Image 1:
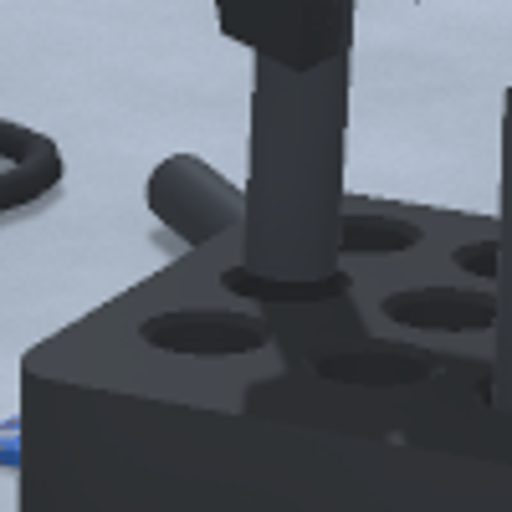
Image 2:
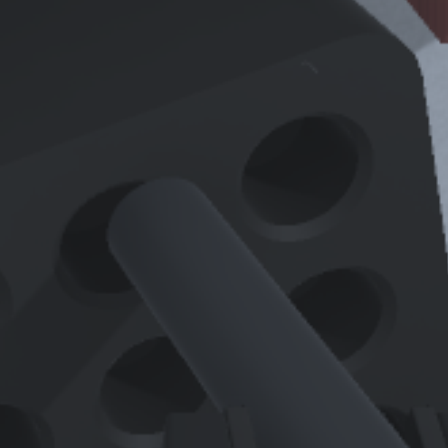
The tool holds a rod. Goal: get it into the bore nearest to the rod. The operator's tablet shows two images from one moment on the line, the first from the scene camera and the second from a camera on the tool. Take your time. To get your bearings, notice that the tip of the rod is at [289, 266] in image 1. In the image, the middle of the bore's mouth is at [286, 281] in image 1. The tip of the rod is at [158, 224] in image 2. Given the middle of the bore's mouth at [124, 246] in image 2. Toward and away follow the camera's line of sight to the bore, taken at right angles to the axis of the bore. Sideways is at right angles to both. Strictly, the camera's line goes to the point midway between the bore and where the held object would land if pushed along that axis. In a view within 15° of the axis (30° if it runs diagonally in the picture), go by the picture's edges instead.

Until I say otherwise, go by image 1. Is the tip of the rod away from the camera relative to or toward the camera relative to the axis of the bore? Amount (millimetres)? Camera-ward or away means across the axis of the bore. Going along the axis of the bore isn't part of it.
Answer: 3.4 mm away

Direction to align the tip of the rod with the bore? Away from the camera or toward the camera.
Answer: toward

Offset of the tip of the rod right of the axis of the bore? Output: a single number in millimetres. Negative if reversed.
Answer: 0.3

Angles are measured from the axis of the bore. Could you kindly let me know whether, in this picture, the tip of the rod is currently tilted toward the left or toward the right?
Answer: The tip is tilted toward the left.

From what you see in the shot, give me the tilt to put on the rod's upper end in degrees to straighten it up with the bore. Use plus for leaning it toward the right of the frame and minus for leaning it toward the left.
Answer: -2°

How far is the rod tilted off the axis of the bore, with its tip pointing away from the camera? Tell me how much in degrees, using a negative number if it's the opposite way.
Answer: -1
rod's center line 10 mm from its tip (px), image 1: [296, 165]
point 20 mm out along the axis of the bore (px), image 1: [291, 76]
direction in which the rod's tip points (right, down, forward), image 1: [-0.07, 0.97, 0.24]
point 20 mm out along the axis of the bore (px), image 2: [222, 394]
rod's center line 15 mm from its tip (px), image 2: [238, 332]
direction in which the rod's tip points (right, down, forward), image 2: [-0.27, -0.42, 0.87]
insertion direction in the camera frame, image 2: [-0.24, -0.41, 0.88]
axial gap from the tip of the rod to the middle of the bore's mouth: 0.3 mm
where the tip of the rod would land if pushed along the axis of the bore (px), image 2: [156, 222]
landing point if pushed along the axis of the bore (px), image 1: [289, 270]
